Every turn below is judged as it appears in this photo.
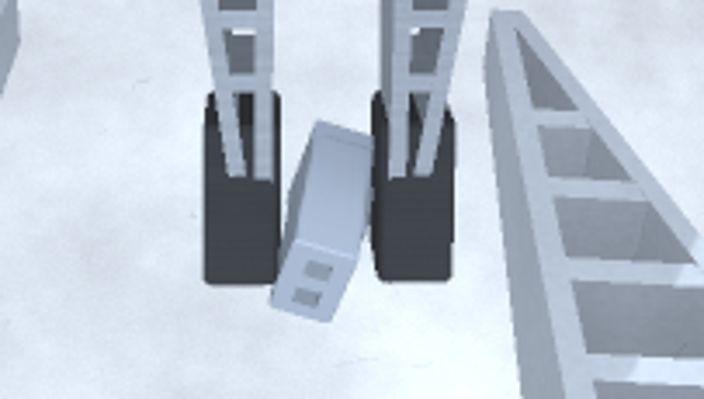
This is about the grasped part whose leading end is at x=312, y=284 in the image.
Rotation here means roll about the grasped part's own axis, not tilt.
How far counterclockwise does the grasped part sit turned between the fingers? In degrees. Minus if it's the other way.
-12
